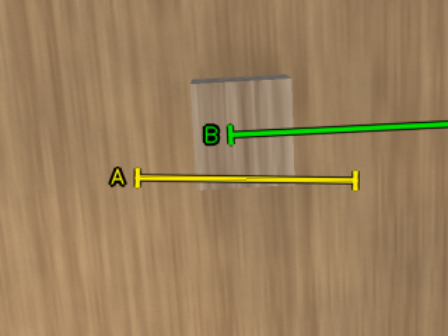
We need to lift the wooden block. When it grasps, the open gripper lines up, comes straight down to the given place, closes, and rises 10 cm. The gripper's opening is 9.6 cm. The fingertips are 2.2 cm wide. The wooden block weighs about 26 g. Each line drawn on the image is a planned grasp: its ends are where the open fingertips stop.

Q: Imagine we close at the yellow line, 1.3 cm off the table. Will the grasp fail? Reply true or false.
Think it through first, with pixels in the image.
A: Open fingertips: (137, 177) and (355, 180)
Way in: clear.
The fingers overlap it by 1.1 cm from their tips.
Width at the pads: 4.1 cm
Once gripped, the pads press on it head-on.
Weight: about 26 g
Center of mass: (242, 131), 1.9 cm horizontally from the middle of where it's gripped
The pads can hold that.
Answer: false
